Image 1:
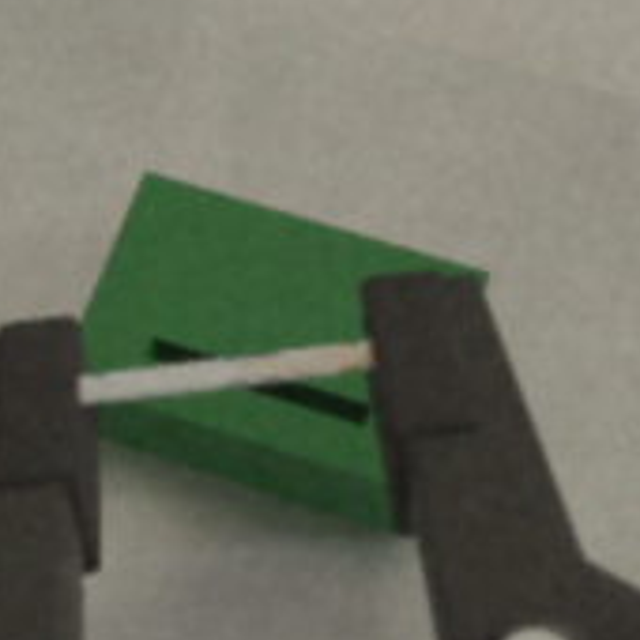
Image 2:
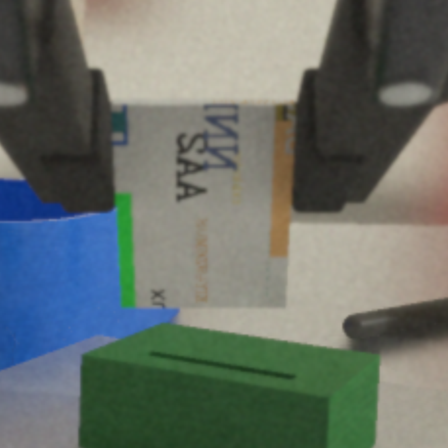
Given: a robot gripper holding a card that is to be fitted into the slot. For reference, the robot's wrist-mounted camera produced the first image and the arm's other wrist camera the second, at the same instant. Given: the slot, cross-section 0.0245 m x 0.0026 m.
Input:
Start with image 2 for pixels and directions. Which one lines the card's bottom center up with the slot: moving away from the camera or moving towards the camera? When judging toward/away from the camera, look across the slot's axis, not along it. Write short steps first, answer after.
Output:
Image 2: bottom at x=203, y=305, slot at x=218, y=364
Image 1: bottom at x=233, y=375, slot at x=256, y=380
Let g be the gap along the axis, d the offset away from image 2's camera, and s the offset to the right in image 2
s ≈ -2.6 mm
In image 2 it looks 8.5 mm out along the axis: 0.96 g + 0.26 d = 8.5
In image 1 it looks 0.6 mm out along the axis: 0.4 g + 0.92 d + 0.06 s = 0.6
Solving: g = 9.8 mm, d = -3.4 mm
So: Away
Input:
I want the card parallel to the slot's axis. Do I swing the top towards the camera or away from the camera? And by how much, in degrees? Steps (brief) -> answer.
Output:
If it were straight, the card would be seen about 78° from end-on
It's seen about 55° from end-on
Its top leans 78 - 55 = 23° towards the camera, so its bottom points away from the camera
So: Away, 23°
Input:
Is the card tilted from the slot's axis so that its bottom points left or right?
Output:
Right
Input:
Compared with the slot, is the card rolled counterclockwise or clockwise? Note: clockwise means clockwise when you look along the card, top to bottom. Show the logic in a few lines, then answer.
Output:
Across its bottom, its midline runs from x=121, y=305 to x=285, y=305
Matched to the slot, that would run from x=132, y=285 to x=279, y=326
So it's rolled about 26° counterclockwise
So: Counterclockwise
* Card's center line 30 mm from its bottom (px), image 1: x=226, y=372
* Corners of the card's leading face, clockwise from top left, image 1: x=112, y=380, x=351, y=350, x=354, y=371, x=114, y=401
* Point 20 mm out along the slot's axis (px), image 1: x=253, y=297
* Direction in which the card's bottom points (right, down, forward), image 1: [0.04, 0.05, 1.00]
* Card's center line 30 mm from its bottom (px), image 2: x=203, y=115
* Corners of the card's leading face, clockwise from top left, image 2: x=122, y=300, x=284, y=300, x=285, y=309, x=120, y=309
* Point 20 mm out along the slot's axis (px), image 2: x=223, y=233
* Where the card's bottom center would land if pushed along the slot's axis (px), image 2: x=200, y=370
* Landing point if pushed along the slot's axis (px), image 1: x=235, y=413
